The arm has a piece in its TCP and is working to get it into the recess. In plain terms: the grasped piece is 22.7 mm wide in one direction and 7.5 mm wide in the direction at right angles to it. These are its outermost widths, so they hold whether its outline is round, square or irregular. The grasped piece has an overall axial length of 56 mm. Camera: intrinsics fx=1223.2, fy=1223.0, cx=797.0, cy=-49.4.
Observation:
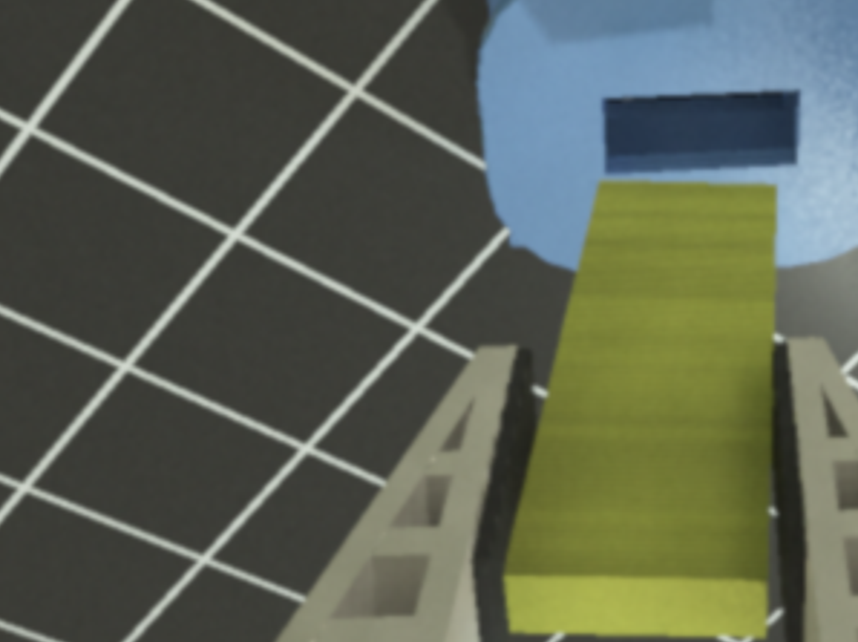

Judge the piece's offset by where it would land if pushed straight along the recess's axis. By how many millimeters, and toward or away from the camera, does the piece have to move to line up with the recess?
4.1 mm away from the camera.
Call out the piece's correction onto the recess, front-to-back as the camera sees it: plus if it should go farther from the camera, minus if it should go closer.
+4.1 mm
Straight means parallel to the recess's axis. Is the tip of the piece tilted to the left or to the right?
The tip is tilted to the right.
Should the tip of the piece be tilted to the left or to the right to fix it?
The tip should be tilted to the left.
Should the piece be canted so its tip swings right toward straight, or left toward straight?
Left
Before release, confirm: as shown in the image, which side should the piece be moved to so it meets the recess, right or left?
Right
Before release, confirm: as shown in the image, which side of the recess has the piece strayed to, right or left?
Left
